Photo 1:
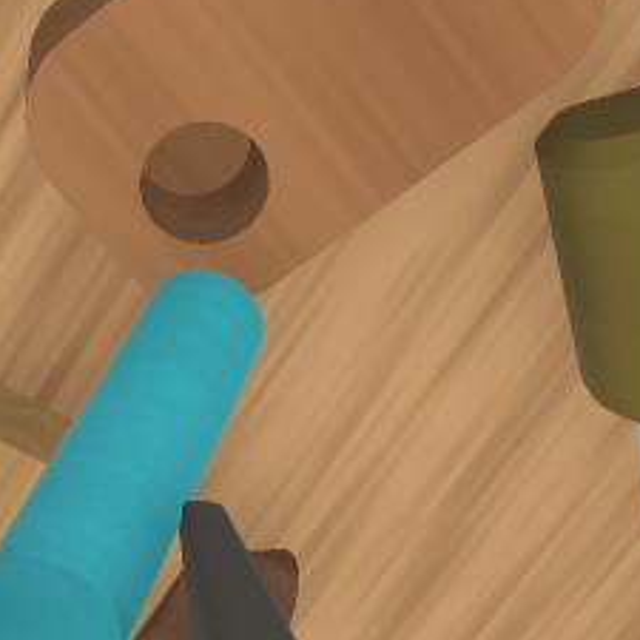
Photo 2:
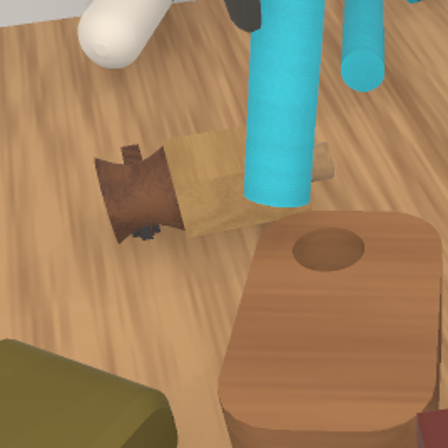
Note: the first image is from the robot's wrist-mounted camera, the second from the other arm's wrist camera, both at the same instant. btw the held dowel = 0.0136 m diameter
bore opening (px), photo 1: (204, 183)
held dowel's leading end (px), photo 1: (205, 322)
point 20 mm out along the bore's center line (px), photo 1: (223, 247)
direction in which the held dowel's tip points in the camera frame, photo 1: [0.34, -0.40, 0.85]
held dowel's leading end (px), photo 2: (277, 197)
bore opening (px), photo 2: (328, 249)
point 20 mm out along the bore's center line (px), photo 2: (318, 163)
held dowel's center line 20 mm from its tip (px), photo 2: (283, 98)
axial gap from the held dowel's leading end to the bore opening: 0.0061 m
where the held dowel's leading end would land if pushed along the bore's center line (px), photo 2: (280, 221)
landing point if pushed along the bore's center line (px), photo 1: (200, 300)
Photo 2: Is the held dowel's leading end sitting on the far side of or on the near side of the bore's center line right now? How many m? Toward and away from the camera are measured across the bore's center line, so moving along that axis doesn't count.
0.0114 m to the far side
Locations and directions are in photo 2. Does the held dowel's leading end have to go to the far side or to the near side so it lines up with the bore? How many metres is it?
0.0114 m to the near side
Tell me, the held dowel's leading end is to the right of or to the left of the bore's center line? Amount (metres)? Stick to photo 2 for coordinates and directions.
0.0091 m left
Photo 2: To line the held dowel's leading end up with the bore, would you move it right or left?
right
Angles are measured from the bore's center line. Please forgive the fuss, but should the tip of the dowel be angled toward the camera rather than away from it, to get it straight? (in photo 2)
No
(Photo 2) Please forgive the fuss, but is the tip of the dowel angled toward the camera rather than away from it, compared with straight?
Yes
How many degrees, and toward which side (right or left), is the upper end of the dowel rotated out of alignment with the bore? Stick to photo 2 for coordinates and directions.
11.8° to the right
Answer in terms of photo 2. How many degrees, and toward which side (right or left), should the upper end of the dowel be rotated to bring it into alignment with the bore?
11.8° to the left
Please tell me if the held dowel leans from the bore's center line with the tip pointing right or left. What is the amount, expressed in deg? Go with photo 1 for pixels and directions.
20.9 degrees right
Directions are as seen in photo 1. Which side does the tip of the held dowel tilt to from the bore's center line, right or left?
right
